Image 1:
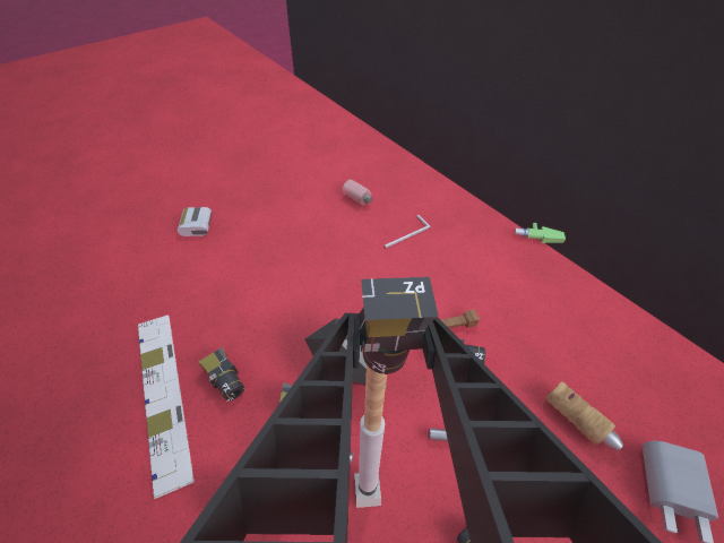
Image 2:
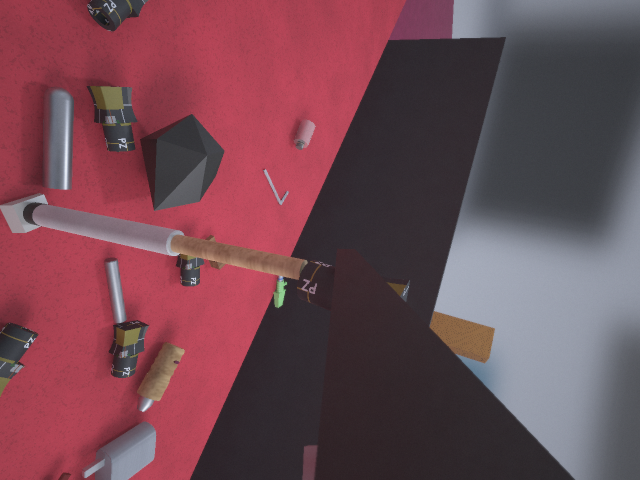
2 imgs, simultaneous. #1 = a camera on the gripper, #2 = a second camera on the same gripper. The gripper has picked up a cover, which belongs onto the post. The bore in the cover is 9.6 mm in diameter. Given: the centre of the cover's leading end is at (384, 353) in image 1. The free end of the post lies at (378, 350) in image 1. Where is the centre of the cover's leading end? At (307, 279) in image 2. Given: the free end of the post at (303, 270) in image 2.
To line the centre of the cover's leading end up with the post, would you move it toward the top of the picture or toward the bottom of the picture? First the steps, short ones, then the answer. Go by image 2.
Leading end at (307, 279), post at (303, 270)
Gap along the axis ≈ 3.1 mm
Pushed straight on, it lands at (300, 278)
Its miss has a component of 8.2 px toward the bottom of the picture
Scale that way ≈ 2.36 px/mm
Offset = 8.2 / 2.36 = 3.5 mm
Final answer: up
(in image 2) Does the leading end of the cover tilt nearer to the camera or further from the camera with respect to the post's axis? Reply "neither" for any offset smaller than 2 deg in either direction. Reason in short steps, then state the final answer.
If it were straight, the cover would be seen about 70° from end-on
It's seen about 65° from end-on
Its rear end leans 70 - 65 = 5° nearer to the camera, so its leading end points further from the camera
Final answer: further
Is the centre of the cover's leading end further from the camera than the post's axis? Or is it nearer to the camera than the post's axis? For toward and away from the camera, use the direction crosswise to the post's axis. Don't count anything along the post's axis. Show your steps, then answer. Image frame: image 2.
Image 2: leading end at (307, 279), post at (303, 270)
Image 1: leading end at (384, 353), post at (378, 350)
Let g be the gap along the axis, d the offset away from image 2's camera, and s the offset downward in image 2
s ≈ 3.5 mm
In image 2 it looks 2.4 mm out along the axis: 0.94 g + 0.35 d = 2.4
In image 1 it looks -0.7 mm out along the axis: 0.55 g + 0.75 d - 0.38 s = -0.7
Solving: g = 3.1 mm, d = -1.4 mm
Final answer: nearer
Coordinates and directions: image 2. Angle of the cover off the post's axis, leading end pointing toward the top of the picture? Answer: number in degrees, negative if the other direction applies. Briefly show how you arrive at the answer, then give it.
Leading end at (307, 279)
10 mm back along its center line: (328, 287)
If it were straight, that would be at (330, 284)
The difference has a component of 2.9 px toward the bottom of the picture
At about 2.46 px/mm, that's 2.9 / 2.46 = 1.2 mm
Its rear end leans asin(1.2 / 10) = 7° that way, so its leading end points toward the top of the picture
Final answer: 7
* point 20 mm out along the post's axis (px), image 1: (380, 320)
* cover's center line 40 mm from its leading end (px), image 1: (398, 297)
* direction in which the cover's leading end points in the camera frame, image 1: [-0.06, 0.59, 0.80]
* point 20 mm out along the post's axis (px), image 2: (348, 279)
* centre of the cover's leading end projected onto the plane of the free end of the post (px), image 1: (384, 357)
